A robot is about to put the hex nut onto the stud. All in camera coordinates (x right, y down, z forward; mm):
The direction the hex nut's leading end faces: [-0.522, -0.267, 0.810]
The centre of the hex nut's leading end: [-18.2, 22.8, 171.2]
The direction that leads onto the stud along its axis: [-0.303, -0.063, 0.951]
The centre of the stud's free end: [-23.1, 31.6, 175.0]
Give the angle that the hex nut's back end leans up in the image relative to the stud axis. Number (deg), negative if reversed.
-12.3
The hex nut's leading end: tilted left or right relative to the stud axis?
left
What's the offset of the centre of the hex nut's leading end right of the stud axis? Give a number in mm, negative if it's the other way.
3.7
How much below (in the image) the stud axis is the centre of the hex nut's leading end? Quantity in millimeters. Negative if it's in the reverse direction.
-9.0
